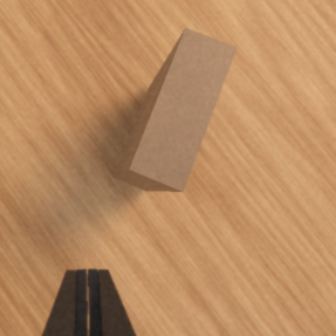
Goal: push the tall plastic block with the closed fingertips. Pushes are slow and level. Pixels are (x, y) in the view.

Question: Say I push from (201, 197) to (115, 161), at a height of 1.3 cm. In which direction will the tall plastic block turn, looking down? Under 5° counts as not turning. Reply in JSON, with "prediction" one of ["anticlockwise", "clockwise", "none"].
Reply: {"prediction": "clockwise"}
